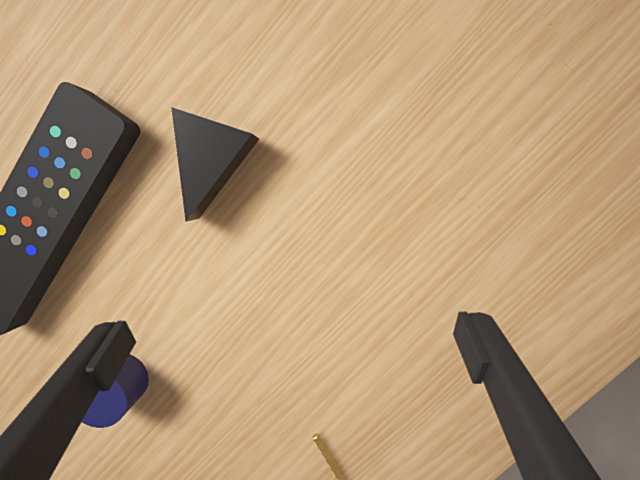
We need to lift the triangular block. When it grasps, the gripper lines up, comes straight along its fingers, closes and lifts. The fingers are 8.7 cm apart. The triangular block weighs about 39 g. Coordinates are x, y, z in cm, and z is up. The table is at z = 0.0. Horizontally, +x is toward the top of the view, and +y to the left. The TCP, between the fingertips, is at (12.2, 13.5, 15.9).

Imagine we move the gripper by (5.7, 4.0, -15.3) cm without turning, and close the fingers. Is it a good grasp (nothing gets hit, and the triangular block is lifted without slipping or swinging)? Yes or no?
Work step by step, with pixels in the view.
Open fingertips: (195, 159) and (320, 154)
Their height above the table: 0.6 cm
Way in: a finger hits the triangular block at (185, 177).
Answer: No

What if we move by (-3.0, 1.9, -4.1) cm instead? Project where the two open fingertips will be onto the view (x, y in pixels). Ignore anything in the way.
(151, 358) and (364, 353)

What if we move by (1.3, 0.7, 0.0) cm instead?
(101, 282) and (430, 273)

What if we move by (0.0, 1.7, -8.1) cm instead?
(190, 263) and (361, 258)

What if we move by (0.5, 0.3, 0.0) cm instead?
(119, 313) and (444, 304)
